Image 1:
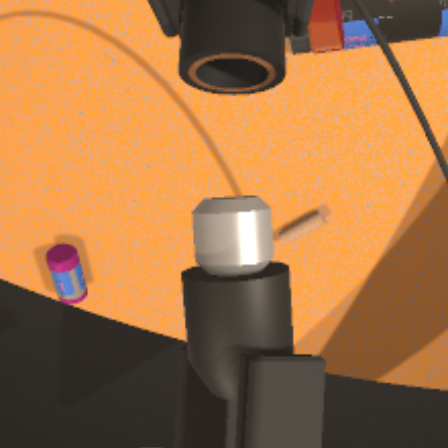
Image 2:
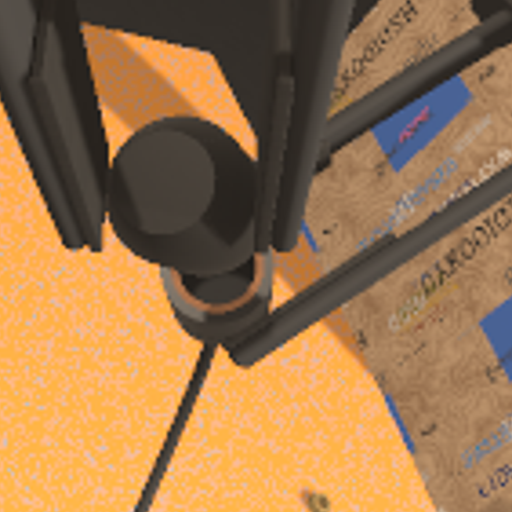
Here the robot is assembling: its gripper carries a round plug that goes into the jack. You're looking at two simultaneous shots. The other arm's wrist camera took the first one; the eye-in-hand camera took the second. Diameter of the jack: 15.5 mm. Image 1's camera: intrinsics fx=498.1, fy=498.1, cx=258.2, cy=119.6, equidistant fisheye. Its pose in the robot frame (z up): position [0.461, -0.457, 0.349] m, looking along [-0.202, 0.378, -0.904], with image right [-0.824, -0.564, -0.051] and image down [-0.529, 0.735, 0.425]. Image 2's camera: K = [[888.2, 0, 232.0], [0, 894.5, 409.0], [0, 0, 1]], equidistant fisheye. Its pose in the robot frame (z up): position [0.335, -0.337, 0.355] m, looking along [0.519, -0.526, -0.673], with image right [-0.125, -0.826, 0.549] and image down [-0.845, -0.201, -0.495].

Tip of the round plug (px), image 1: [230, 197]
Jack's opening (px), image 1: [232, 74]
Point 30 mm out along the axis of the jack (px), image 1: [229, 215]
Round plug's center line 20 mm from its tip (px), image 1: [237, 300]
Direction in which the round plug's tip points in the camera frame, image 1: [-0.06, -0.99, 0.10]
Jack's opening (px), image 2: [217, 266]
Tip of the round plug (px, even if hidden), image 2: [224, 219]
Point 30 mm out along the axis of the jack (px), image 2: [210, 219]
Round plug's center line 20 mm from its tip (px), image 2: [196, 202]
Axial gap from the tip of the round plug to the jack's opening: 26.9 mm
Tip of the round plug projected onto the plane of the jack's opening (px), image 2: [227, 262]
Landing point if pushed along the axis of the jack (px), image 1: [232, 69]
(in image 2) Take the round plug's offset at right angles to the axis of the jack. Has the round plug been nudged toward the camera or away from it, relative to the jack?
Away from it
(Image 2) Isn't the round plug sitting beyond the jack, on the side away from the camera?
Yes
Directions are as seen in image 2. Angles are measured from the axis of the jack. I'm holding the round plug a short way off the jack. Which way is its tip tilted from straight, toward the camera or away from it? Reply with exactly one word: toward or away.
away
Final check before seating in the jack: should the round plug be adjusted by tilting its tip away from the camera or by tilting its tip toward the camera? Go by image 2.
It should be adjusted by tilting its tip 10° toward the camera.
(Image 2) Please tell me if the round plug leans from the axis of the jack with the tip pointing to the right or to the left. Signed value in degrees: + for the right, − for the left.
11
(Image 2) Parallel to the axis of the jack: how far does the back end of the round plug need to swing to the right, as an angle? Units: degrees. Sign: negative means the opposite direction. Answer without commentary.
11
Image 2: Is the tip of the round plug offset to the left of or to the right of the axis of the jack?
Right
